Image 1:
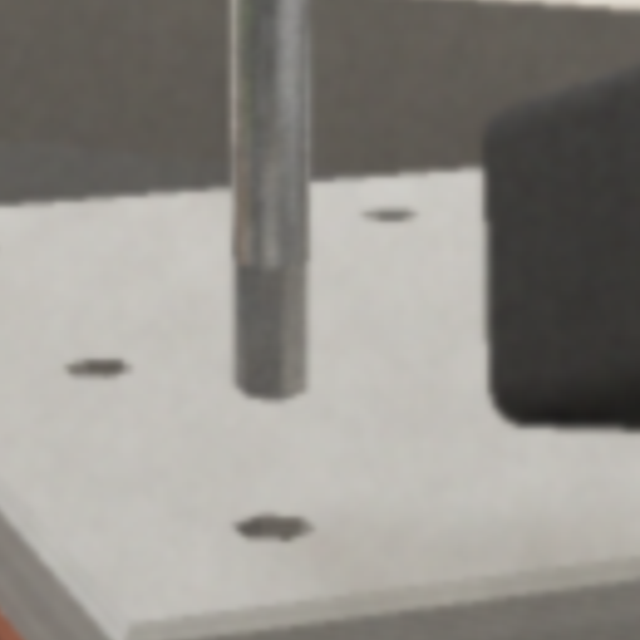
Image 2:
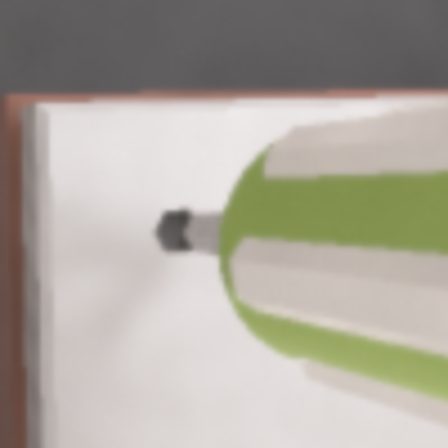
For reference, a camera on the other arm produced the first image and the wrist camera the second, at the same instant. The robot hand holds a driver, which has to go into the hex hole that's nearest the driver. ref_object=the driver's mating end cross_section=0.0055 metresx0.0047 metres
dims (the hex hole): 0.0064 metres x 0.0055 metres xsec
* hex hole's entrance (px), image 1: [274, 527]
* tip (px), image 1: [270, 391]
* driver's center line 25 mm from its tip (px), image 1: [271, 45]
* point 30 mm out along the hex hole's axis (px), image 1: [268, 120]
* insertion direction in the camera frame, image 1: [-0.01, 0.93, 0.38]
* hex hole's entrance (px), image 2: [178, 231]
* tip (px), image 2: [205, 231]
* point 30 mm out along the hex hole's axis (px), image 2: [265, 236]
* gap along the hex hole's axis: 10.4 mm
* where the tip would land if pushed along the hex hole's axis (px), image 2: [177, 230]
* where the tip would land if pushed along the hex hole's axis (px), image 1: [272, 527]
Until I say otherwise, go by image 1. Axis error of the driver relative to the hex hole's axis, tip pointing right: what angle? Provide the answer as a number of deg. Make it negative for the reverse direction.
-1
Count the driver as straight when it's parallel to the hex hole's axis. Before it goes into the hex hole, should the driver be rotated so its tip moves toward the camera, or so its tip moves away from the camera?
It should be rotated so its tip moves toward the camera.
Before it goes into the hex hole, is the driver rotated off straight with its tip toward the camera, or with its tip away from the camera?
It's rotated with its tip away from the camera.
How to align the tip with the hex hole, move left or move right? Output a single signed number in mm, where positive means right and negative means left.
0.1
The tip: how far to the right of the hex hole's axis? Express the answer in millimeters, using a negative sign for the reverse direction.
-0.1
